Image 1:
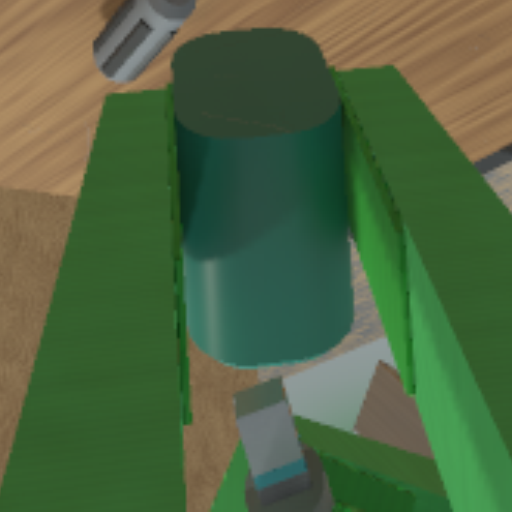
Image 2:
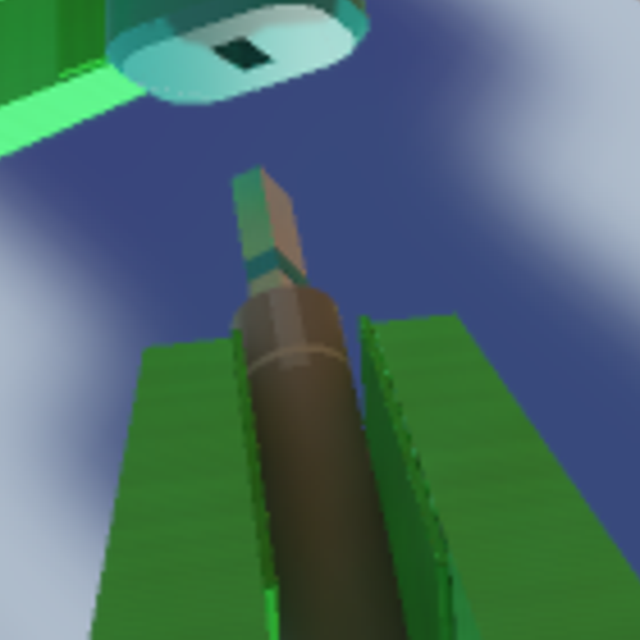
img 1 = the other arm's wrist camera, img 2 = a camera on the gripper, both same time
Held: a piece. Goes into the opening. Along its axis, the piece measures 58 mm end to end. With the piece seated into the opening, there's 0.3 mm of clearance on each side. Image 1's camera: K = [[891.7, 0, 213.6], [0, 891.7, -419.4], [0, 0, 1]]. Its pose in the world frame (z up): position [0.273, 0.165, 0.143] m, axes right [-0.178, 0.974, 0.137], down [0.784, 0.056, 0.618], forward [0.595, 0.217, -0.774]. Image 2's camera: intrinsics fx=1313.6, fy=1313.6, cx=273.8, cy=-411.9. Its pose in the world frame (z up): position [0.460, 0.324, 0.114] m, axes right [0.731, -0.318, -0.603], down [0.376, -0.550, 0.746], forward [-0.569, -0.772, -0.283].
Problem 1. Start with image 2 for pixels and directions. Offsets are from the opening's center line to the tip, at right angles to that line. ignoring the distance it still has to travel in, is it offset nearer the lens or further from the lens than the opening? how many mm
further from the lens, 1.5 mm

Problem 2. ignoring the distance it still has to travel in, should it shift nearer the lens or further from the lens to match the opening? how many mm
nearer the lens, 1.5 mm

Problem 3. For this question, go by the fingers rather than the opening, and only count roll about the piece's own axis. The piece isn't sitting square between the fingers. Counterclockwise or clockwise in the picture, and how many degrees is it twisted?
Counterclockwise, 28°

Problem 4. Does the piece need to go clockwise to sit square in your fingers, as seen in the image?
Yes

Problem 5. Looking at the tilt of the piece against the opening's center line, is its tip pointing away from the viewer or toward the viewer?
away
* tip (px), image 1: (258, 397)
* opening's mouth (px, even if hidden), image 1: (264, 285)
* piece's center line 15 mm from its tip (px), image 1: (288, 497)
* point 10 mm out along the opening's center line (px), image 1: (269, 373)
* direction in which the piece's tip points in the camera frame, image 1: [-0.25, -0.96, -0.16]
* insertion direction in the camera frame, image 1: [-0.06, -1.00, 0.05]
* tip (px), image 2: (260, 187)
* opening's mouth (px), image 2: (243, 55)
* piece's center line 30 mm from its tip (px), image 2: (326, 543)
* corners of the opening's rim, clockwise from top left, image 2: (210, 48), (242, 37), (274, 61), (243, 71)
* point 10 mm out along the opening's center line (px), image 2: (252, 157)
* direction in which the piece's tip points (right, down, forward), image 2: [-0.17, -0.49, 0.85]
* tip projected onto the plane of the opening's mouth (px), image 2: (248, 60)
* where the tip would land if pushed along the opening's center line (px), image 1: (251, 288)

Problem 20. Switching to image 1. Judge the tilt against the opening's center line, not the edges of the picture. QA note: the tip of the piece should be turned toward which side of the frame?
Right
